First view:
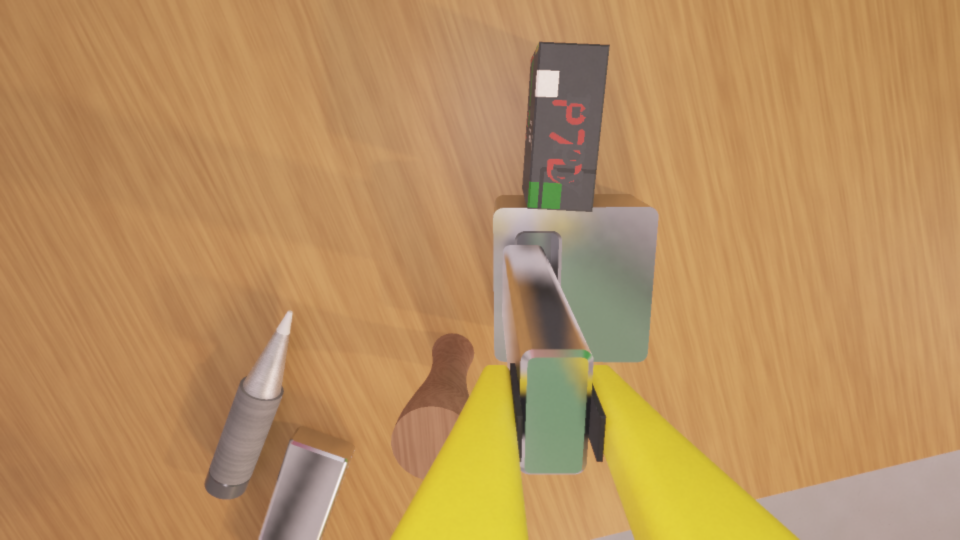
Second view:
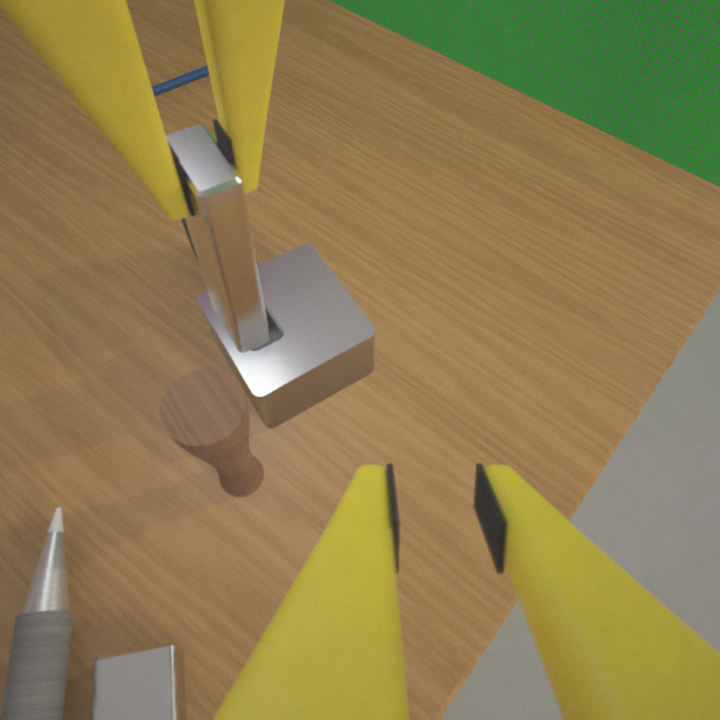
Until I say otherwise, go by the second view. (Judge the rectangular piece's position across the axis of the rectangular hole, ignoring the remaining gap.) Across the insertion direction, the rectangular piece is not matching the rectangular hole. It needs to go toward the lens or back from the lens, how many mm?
Back from the lens, 3.7 mm.

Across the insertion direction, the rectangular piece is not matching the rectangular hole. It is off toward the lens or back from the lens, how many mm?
Toward the lens, 3.7 mm.

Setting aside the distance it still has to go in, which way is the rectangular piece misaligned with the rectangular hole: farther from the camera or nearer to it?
Nearer

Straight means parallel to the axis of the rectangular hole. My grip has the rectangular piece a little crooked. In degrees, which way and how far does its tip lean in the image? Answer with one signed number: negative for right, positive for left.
2°

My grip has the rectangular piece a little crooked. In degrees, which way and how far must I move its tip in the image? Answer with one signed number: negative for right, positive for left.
-2°

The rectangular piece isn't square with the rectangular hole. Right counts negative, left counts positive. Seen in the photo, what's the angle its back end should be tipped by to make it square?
2°

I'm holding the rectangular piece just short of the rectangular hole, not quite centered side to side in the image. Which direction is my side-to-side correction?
Rightward.
